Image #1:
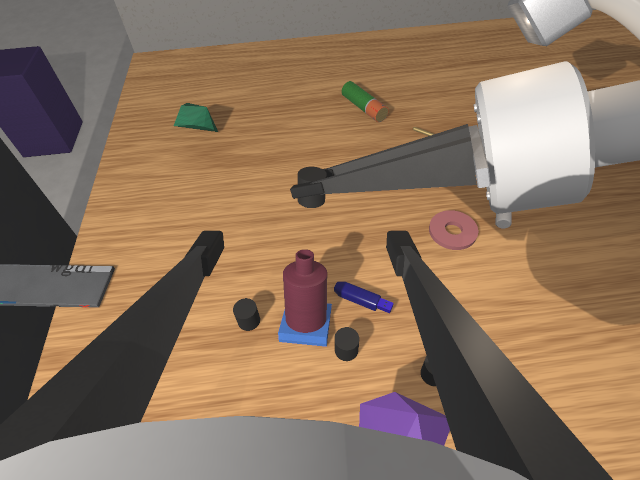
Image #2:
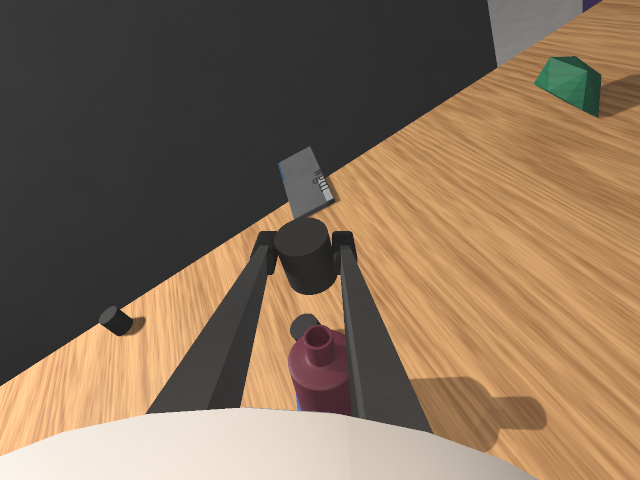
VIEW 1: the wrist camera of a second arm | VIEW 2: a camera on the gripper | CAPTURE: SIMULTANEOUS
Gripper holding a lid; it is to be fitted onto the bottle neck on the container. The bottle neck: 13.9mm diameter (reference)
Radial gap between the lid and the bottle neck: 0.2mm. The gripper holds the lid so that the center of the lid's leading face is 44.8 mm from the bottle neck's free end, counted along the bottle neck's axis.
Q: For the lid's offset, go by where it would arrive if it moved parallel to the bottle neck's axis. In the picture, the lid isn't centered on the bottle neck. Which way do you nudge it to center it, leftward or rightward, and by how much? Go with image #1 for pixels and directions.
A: Leftward, 5.4 mm

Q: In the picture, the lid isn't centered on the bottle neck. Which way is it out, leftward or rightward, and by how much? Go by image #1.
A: Rightward, 5.4 mm

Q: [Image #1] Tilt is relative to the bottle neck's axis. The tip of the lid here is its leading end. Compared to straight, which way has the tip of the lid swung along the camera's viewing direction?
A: Away from the camera

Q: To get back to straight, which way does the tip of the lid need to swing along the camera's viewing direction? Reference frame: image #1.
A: Toward the camera

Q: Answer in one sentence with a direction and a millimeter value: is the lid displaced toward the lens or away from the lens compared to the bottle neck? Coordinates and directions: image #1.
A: It is displaced 2.1 mm away from the lens.

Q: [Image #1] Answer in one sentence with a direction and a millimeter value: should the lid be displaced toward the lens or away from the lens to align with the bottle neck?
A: It should be displaced 2.1 mm toward the lens.

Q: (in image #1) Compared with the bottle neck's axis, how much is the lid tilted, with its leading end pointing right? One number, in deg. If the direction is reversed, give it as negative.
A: -2
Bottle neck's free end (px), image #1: (304, 254)
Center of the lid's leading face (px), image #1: (311, 200)
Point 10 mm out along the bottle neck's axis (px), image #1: (304, 243)
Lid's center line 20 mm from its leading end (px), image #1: (312, 175)
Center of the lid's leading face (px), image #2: (313, 275)
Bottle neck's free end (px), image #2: (317, 336)
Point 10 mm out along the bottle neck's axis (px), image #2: (315, 323)
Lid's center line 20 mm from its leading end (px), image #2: (301, 238)
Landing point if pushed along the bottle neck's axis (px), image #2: (325, 344)
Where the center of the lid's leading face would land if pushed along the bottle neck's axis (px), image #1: (311, 252)

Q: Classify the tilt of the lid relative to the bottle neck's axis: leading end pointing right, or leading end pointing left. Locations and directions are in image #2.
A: Right

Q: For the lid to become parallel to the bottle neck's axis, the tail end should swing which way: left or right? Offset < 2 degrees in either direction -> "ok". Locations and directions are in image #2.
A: Right
